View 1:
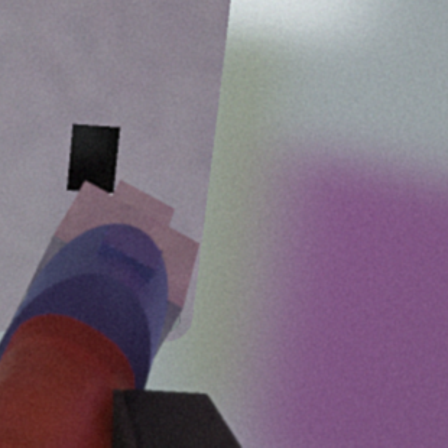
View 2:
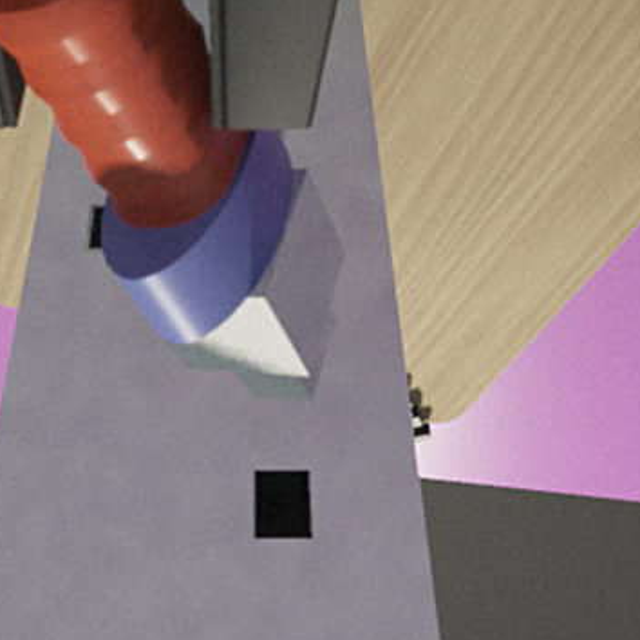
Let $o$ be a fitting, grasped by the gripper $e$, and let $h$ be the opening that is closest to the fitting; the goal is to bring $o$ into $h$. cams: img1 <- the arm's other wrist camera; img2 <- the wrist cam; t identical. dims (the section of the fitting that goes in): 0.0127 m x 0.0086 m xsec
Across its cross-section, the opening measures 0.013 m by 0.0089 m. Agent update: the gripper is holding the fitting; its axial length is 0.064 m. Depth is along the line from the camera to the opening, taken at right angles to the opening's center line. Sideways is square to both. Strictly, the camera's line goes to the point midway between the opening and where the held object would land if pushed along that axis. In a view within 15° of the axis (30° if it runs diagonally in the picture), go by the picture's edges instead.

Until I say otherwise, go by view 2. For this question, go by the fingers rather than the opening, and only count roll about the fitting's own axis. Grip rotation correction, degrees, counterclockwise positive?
+17.5°

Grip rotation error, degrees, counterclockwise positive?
-17.5°

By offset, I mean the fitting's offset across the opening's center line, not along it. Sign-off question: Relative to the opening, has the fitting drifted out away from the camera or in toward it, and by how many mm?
Out away from the camera, 1 mm

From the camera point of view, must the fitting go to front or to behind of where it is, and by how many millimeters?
To front, 1 mm

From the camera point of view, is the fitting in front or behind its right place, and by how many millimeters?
Behind, 1 mm

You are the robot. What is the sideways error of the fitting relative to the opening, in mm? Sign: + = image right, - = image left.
+1 mm

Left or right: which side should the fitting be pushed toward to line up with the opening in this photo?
left

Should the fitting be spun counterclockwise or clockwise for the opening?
Counterclockwise

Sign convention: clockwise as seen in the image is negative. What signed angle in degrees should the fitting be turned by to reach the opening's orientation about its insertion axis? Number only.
18.6

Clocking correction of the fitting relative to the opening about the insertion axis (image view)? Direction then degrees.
CCW 18.6 deg

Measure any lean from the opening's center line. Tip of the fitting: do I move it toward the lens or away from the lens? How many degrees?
Toward the lens, 7.4°

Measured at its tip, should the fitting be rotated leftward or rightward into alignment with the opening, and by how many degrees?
Leftward, 20.4°

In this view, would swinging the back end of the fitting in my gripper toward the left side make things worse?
Yes
